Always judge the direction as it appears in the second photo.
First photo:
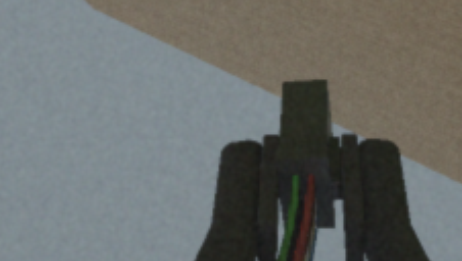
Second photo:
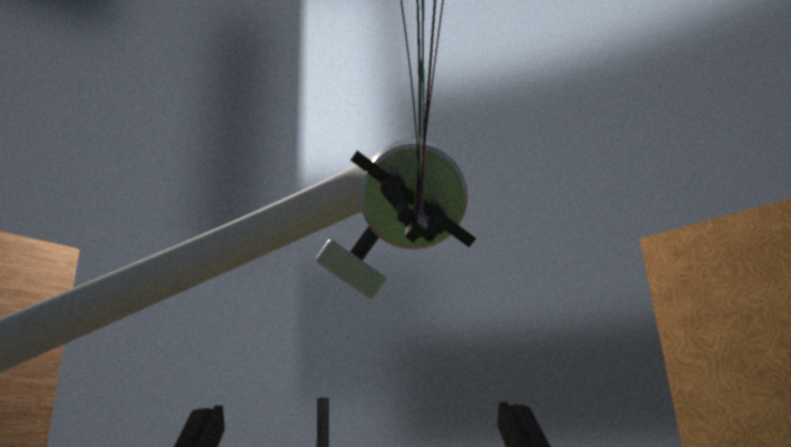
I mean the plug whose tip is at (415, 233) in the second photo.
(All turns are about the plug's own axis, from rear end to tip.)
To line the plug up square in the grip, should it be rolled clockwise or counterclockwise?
counterclockwise
